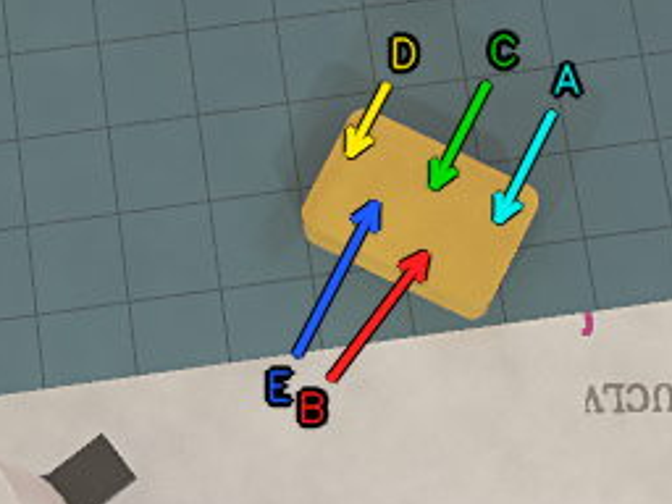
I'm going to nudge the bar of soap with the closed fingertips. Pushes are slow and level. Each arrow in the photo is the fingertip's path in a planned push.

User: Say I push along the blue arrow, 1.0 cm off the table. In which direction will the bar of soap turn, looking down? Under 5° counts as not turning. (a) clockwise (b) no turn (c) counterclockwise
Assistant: a
